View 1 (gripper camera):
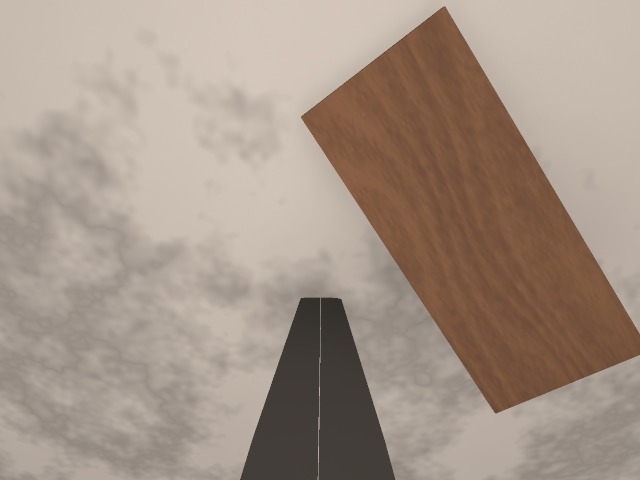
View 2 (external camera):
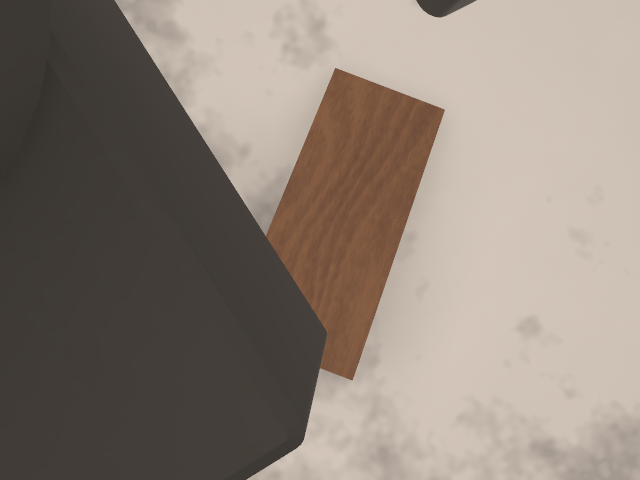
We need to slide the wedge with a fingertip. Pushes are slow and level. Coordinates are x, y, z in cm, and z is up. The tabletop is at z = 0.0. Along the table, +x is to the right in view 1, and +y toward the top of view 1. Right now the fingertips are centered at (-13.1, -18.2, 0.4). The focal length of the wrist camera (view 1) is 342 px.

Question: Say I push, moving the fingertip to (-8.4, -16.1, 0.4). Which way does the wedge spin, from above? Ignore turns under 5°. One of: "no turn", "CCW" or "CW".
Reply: no turn

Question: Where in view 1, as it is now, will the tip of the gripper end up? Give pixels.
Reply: (451, 256)

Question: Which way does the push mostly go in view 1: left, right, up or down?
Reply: right

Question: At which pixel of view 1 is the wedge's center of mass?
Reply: (484, 258)
